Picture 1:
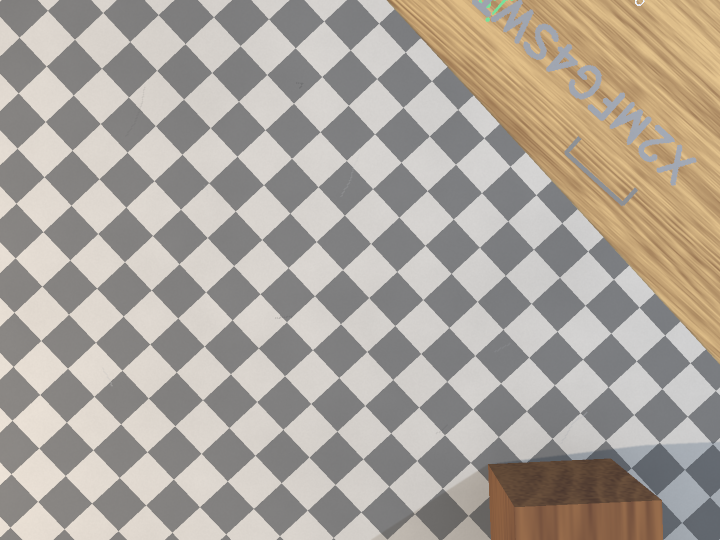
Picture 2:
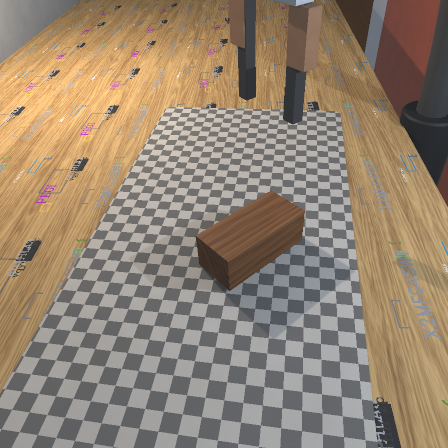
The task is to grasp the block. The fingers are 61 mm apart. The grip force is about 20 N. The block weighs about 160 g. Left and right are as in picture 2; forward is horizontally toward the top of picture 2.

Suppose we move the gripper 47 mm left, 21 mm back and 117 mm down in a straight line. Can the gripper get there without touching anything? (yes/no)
no
